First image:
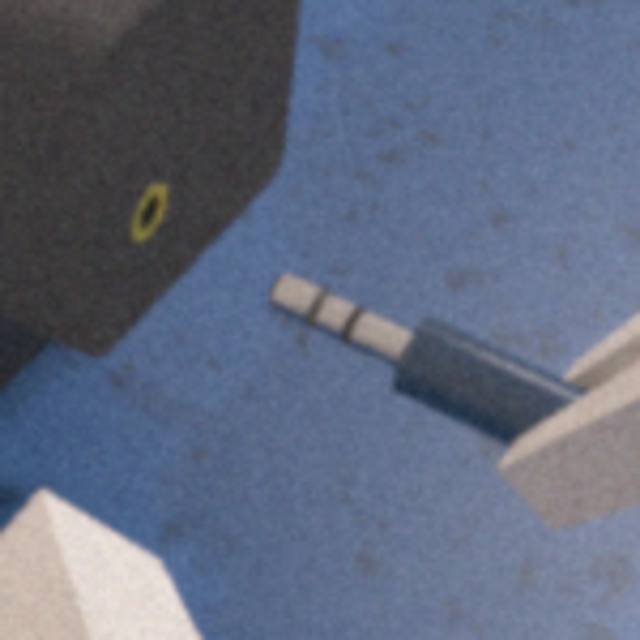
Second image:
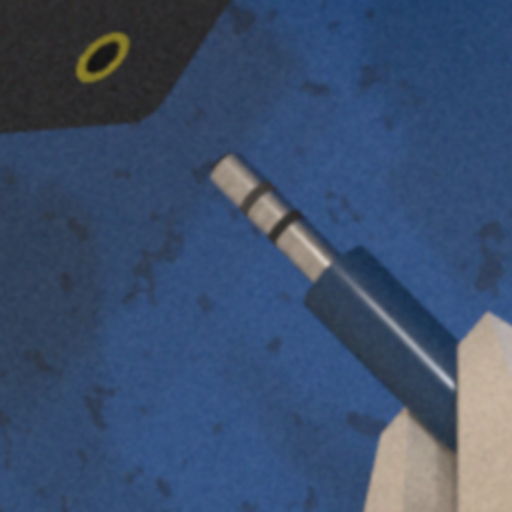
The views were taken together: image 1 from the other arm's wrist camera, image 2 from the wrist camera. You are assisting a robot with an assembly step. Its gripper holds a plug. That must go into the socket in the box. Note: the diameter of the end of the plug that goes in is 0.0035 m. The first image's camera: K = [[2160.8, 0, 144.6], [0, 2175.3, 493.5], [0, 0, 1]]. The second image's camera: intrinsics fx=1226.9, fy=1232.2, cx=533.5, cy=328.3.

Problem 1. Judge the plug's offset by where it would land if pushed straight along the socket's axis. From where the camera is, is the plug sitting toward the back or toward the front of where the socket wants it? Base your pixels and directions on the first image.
back
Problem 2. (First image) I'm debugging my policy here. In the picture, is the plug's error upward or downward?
Downward
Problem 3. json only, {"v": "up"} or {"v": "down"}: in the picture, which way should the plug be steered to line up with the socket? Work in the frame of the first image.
{"v": "up"}
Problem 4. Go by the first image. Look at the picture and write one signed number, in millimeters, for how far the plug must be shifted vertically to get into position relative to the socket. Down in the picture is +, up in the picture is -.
-1.4 mm
